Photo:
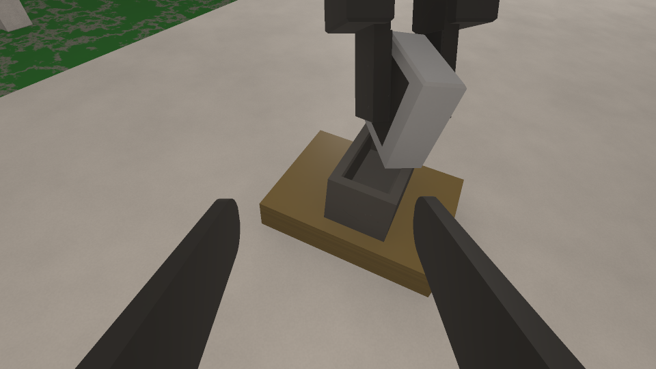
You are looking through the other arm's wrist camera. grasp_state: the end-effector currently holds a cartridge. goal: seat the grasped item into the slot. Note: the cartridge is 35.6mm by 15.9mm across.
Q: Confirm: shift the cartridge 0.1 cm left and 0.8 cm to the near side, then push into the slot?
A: Not yet. Swing the cartridge's rear end 7° left, pivoting on its lower end. Roll it 37° clockwise, as seen from its rear end. Then make that move, and slide it straight in.
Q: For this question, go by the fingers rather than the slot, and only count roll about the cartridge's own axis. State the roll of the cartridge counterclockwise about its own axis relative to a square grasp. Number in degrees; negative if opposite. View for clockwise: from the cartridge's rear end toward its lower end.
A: 0
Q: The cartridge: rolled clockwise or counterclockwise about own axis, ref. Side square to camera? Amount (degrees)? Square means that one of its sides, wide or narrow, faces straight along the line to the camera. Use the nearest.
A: counterclockwise, 33°
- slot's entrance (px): (381, 155)
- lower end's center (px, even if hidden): (388, 139)
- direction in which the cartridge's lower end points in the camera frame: [-0.19, 0.65, 0.73]
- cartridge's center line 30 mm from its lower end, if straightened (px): (405, 75)
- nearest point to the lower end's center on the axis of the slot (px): (382, 150)
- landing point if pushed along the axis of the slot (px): (387, 144)
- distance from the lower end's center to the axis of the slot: 0.8 cm
